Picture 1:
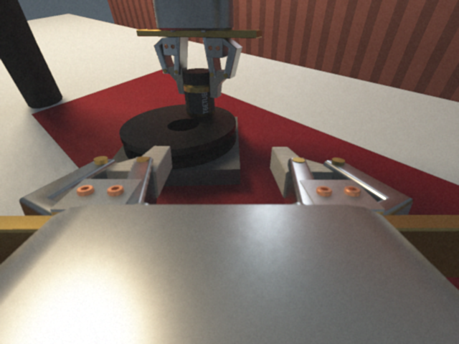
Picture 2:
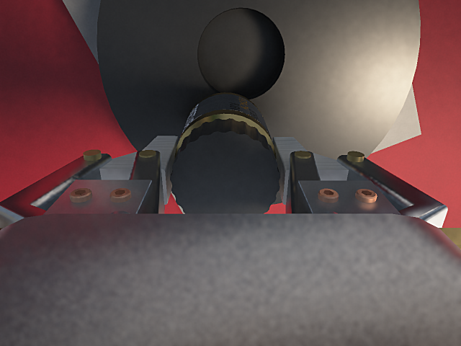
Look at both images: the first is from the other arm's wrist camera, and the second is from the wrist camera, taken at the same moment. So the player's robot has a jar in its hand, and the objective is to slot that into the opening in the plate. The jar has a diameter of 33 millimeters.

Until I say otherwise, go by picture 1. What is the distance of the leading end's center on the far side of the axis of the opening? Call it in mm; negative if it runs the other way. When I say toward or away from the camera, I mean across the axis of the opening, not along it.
21.0
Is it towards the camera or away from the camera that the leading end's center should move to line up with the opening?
Towards
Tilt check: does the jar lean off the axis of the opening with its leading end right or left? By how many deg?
Left, 2 degrees
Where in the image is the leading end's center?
(201, 113)
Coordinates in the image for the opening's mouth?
(183, 124)
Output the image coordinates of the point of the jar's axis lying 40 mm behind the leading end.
(198, 77)
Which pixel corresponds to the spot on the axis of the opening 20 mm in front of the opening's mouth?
(180, 106)
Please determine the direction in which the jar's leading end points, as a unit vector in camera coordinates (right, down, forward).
[0.01, 0.84, 0.54]
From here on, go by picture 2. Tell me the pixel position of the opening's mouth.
(241, 56)
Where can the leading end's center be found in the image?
(225, 131)
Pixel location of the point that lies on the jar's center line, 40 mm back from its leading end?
(225, 172)
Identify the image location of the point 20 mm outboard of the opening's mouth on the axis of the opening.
(244, 61)
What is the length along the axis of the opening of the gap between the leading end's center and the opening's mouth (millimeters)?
2.8 mm
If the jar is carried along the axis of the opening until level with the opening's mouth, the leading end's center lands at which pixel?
(225, 129)
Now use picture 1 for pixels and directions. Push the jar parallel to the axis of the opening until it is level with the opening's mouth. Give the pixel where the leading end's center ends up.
(201, 115)
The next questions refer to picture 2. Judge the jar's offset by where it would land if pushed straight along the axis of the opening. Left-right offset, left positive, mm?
6.5 mm
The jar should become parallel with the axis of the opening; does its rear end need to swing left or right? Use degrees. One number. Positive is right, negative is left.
1
